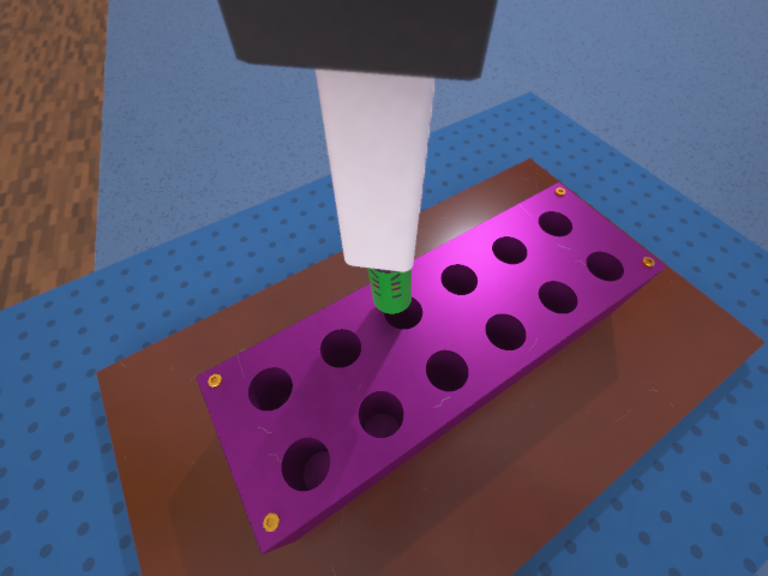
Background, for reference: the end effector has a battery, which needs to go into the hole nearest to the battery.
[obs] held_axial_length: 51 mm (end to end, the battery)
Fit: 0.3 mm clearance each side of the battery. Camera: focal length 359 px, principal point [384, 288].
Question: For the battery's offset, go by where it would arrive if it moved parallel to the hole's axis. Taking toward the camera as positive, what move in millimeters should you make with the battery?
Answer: 1.7 mm
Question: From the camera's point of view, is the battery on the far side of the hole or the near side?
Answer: The far side
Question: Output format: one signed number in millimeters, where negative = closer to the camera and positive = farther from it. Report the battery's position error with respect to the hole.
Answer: 1.7
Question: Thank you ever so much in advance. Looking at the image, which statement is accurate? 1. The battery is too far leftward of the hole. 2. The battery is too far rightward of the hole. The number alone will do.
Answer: 1
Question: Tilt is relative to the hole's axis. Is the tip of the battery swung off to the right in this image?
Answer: Yes.
